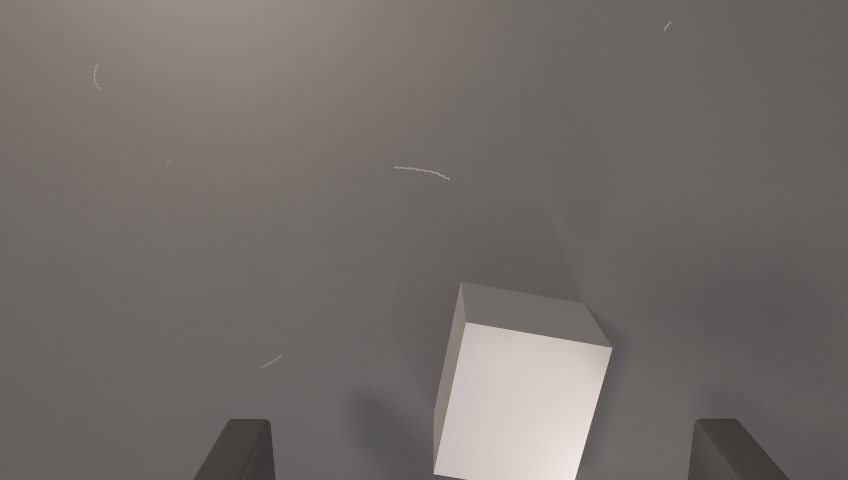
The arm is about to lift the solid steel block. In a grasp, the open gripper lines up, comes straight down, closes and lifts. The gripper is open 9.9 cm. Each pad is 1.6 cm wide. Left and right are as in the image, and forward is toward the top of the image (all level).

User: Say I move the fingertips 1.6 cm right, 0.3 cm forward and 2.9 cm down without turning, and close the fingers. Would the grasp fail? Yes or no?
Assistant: No

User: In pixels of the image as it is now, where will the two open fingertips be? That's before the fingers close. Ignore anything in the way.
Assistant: [355, 384] and [706, 384]

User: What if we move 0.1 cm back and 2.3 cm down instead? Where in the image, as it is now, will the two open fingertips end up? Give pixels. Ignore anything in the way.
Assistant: [295, 408] and [656, 407]

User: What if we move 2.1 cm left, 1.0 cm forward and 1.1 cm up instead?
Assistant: [164, 443] and [619, 443]

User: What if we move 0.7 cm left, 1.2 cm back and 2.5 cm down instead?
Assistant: [276, 437] and [625, 437]
